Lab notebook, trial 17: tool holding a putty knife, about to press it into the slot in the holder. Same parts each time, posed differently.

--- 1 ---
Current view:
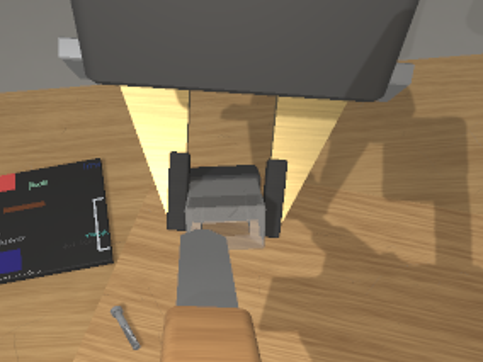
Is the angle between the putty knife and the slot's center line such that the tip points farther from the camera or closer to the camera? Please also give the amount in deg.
0°

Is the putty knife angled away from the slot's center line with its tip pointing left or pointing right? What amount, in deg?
Left, 2°

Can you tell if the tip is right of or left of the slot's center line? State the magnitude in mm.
Left, 7 mm

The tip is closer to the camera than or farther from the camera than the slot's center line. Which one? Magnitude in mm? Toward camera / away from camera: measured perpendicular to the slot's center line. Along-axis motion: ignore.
Closer, 2 mm

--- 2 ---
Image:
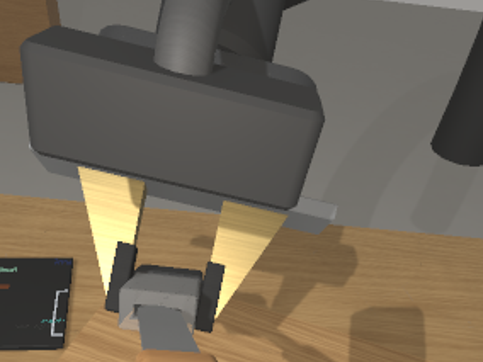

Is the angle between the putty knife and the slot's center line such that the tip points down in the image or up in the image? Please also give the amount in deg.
Up, 1°

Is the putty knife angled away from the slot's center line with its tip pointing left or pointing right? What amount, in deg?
Left, 10°

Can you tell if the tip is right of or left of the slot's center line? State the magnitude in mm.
0 mm

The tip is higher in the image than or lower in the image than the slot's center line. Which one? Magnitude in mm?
Higher, 2 mm

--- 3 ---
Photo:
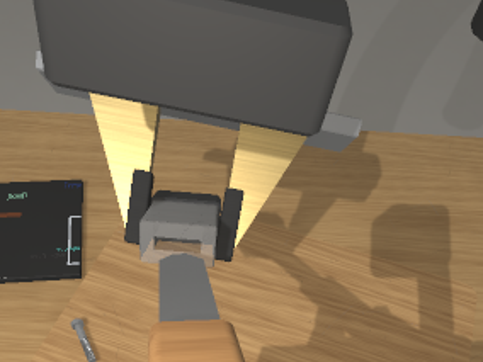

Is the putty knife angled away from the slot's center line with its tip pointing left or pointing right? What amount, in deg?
Left, 7°

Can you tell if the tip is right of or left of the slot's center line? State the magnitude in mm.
Right, 2 mm

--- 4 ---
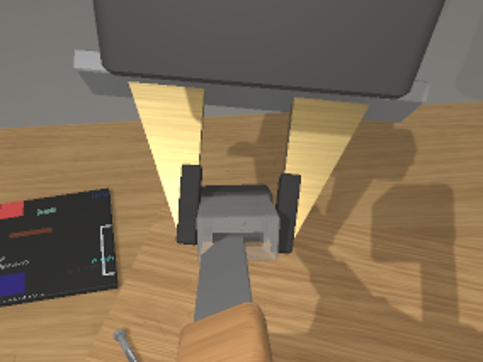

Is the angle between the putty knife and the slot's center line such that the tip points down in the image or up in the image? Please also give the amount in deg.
Up, 3°

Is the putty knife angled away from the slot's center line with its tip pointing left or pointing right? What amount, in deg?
0°

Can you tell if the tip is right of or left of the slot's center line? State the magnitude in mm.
Left, 5 mm

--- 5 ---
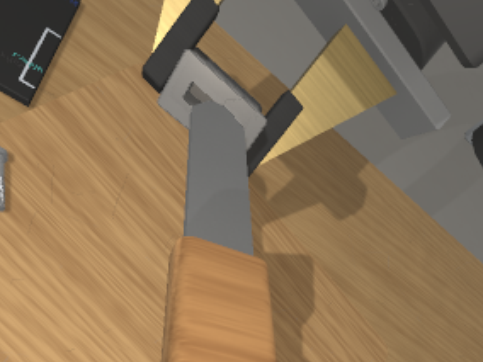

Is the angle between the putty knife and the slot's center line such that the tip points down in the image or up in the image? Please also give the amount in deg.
Up, 21°

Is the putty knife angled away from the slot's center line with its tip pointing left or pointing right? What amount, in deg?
Left, 1°

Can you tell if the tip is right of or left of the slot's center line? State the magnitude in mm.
Right, 1 mm

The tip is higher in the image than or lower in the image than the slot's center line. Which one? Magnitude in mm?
Higher, 2 mm

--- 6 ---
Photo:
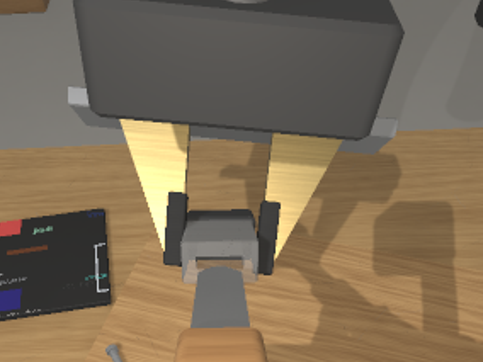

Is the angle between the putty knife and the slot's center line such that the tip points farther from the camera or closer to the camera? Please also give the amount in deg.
0°

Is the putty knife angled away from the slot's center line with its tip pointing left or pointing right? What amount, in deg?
0°

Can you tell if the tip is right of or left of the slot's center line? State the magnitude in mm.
0 mm

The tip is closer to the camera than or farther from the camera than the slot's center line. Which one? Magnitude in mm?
0 mm

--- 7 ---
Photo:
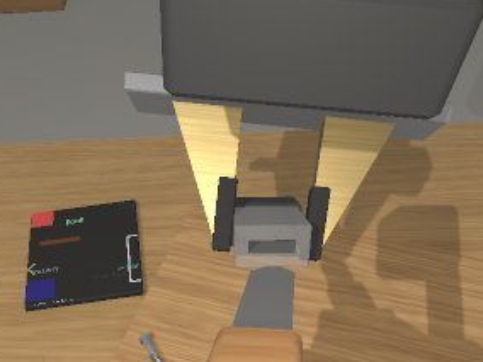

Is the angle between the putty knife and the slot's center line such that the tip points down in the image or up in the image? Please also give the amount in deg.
0°

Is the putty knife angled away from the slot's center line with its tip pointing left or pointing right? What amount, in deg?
Right, 8°

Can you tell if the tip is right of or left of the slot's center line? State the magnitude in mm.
0 mm

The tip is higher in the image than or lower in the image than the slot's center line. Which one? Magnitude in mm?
Lower, 4 mm
